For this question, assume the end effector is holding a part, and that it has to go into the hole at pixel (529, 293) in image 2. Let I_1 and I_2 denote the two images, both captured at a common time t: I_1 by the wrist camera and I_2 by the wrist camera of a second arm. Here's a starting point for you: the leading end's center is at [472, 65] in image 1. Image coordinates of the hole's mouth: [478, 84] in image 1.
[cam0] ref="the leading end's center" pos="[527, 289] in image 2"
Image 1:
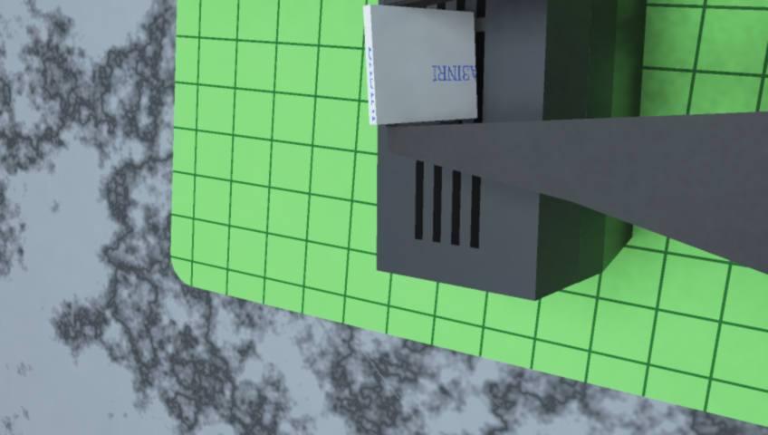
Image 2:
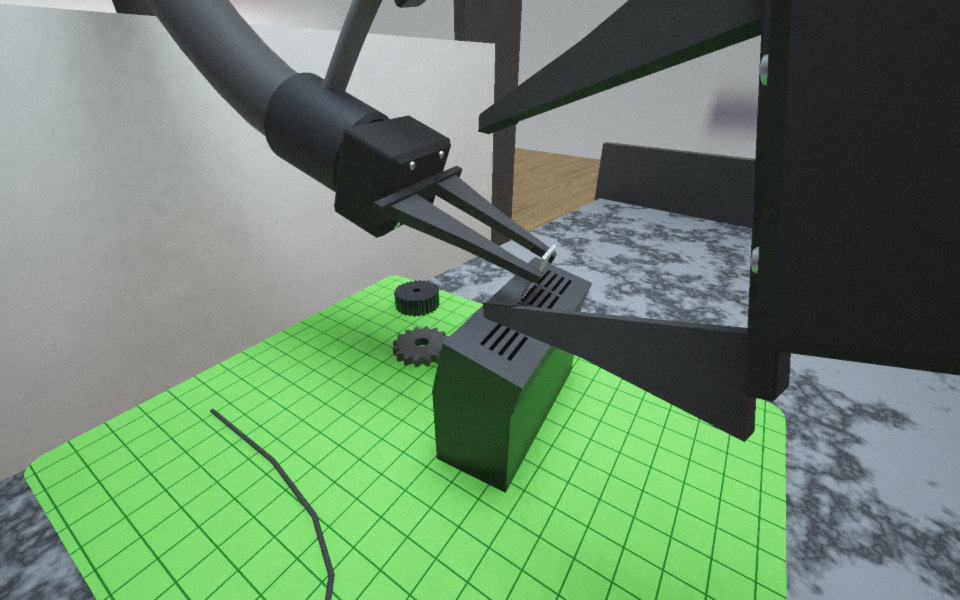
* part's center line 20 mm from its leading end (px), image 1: [411, 65]
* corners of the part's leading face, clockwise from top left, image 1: [467, 13], [474, 12], [477, 117], [471, 118]
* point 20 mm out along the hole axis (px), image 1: [430, 82]
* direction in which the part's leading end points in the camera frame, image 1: [0.74, -0.13, 0.66]
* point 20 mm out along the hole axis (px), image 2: [537, 268]
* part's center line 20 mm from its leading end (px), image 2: [540, 266]
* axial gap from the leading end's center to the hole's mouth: 4.3 mm
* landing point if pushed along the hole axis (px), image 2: [525, 295]
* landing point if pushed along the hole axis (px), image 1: [482, 66]
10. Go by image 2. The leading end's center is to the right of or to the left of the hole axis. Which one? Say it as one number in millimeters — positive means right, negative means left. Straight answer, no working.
-1.7
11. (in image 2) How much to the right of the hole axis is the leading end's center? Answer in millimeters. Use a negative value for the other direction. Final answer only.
-1.7
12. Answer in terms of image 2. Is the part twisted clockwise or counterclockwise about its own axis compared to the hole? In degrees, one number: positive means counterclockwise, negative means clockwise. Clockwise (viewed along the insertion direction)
3
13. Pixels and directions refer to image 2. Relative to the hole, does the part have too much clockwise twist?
No.
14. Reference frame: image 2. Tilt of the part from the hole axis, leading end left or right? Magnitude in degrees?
9 deg left
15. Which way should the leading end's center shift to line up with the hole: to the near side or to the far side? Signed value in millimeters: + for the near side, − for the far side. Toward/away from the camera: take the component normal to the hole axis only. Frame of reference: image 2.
-3.8
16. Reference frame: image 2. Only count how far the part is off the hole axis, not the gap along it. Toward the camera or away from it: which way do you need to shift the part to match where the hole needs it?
Away
